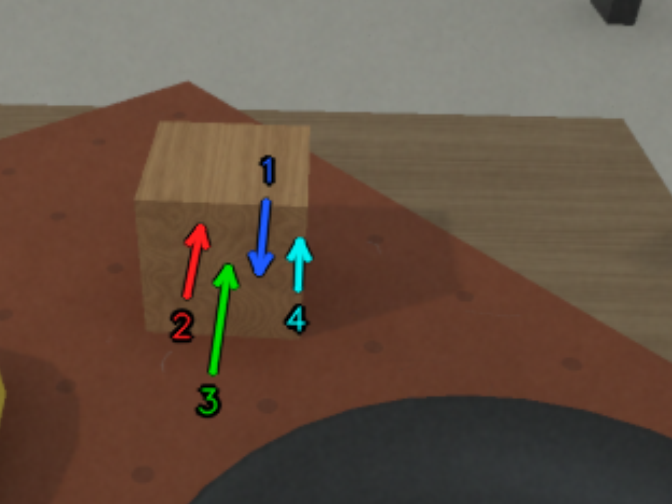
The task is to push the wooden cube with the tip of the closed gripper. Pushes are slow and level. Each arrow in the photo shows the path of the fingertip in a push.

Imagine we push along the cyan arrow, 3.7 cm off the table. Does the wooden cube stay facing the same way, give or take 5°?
No
